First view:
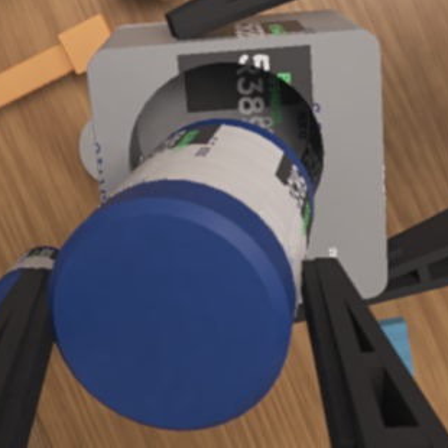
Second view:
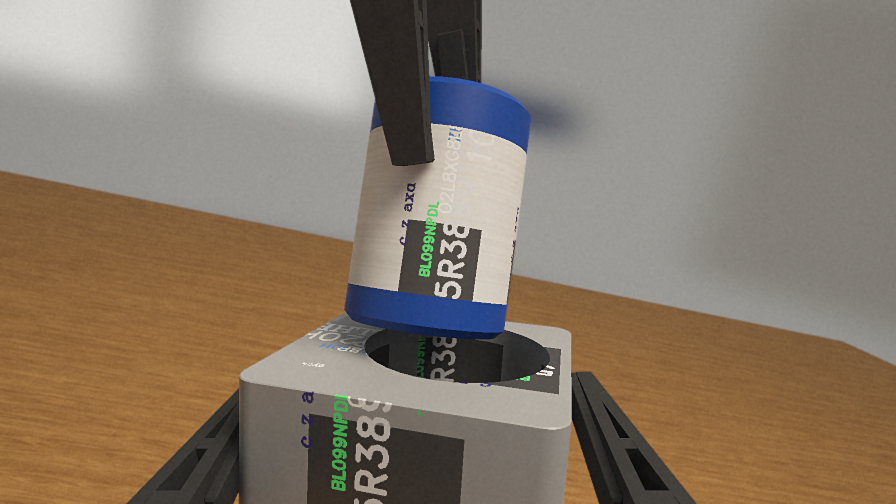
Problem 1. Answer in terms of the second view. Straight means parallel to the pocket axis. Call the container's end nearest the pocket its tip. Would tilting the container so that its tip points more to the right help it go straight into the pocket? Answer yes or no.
yes
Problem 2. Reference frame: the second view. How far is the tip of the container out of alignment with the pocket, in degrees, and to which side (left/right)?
4 degrees, left
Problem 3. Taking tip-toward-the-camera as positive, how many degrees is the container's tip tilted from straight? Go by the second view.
11 degrees
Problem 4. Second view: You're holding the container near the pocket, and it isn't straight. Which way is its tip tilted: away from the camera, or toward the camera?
toward
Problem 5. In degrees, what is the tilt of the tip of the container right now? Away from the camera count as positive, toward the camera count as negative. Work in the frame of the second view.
-11°
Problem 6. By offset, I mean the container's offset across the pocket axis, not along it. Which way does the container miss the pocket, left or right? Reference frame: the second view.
left
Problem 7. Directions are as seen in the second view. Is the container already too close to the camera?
No
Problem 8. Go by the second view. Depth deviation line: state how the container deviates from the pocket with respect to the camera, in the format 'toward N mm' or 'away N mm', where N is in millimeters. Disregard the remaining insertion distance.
away 2.6 mm
